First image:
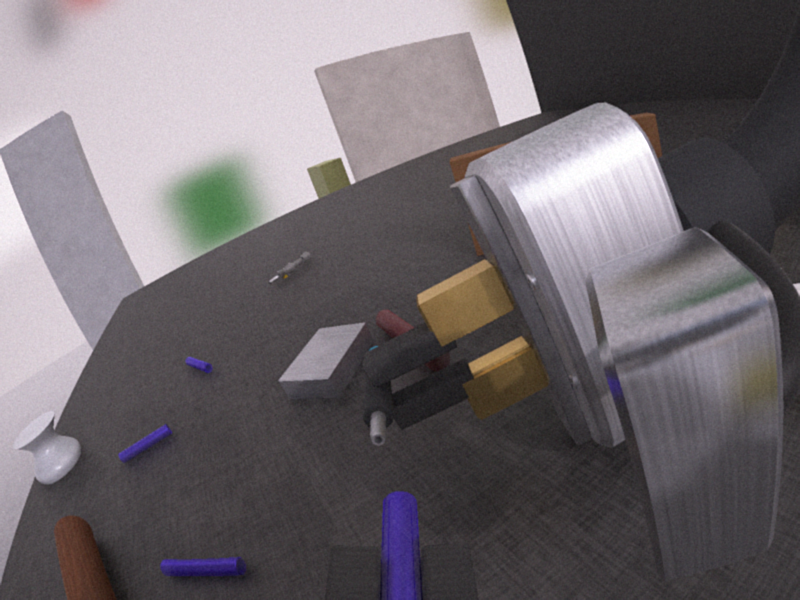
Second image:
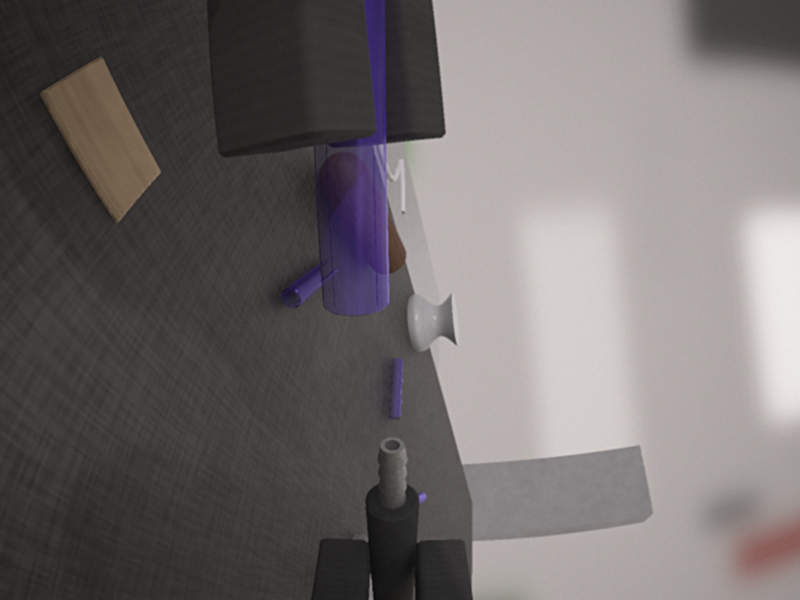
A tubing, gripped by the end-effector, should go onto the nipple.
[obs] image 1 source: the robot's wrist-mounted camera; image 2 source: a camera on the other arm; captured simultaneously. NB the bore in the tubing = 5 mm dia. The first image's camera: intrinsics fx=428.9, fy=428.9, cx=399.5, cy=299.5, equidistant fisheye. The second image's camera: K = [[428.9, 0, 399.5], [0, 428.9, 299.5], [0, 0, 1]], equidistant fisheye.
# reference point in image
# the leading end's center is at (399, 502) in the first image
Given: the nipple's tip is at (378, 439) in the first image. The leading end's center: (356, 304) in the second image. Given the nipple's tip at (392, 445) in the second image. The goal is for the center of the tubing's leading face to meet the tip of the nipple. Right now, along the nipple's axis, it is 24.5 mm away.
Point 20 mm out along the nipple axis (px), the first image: (378, 483)
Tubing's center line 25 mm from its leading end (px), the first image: (401, 590)
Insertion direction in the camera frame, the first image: [-0.05, -0.22, 0.97]
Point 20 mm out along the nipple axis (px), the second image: (392, 327)
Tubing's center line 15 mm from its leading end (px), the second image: (350, 170)
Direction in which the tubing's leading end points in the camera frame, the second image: [0.01, 0.93, 0.36]
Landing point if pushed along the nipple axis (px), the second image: (363, 459)
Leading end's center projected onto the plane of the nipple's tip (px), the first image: (395, 446)
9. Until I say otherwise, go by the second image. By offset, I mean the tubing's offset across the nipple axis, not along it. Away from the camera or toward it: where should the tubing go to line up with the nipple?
Away from it
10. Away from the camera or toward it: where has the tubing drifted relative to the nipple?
Toward it
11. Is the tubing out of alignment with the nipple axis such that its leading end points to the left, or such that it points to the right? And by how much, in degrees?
Right, 1°
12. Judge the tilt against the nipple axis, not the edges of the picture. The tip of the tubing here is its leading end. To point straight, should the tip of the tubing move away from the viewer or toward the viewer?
away
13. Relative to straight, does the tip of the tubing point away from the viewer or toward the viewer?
toward
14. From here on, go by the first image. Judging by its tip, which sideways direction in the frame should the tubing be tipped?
Left
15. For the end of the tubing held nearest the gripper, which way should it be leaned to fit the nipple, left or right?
right
